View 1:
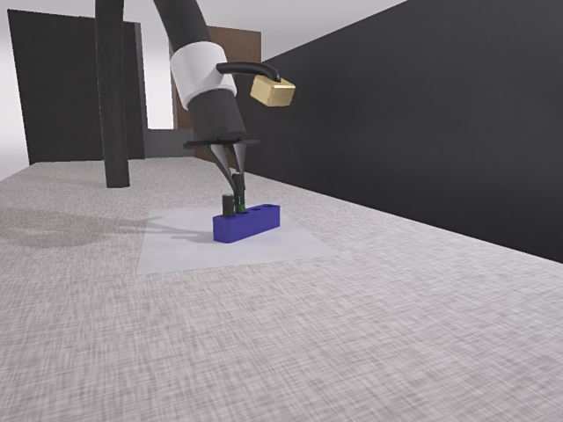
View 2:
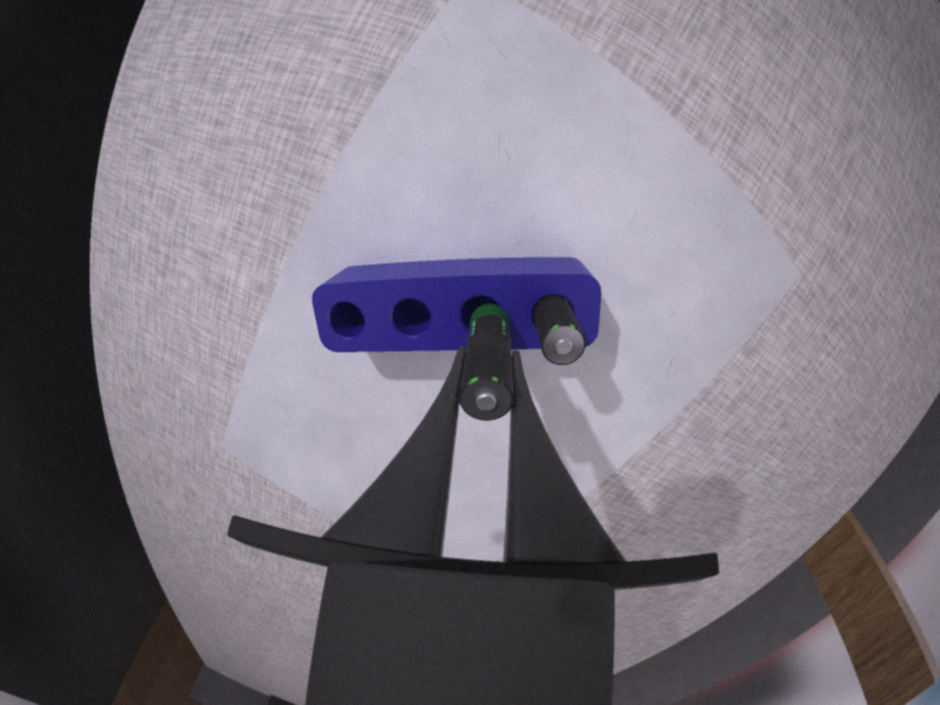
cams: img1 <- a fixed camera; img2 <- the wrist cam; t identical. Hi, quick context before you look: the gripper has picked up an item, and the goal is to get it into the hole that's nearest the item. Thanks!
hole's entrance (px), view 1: [242, 212]
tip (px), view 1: [240, 211]
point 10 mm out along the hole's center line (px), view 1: [242, 205]
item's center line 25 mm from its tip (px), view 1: [238, 192]
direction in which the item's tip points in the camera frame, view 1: [0.04, 0.98, 0.20]
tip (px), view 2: [490, 321]
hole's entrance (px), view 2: [481, 316]
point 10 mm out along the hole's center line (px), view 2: [479, 326]
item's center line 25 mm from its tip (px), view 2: [488, 353]
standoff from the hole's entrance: 1.4 mm
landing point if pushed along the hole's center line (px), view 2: [490, 320]
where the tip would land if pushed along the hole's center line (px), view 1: [240, 212]
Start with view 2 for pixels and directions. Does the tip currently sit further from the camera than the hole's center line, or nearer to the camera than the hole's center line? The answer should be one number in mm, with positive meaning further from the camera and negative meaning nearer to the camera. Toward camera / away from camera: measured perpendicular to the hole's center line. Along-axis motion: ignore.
1.2
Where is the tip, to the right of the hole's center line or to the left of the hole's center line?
right
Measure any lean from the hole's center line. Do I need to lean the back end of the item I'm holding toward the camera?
Yes.
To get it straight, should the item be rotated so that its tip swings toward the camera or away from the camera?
Away from the camera
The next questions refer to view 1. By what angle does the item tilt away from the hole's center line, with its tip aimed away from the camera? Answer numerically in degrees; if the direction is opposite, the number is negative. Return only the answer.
-1
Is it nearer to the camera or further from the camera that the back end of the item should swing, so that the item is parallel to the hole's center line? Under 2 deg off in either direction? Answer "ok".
ok
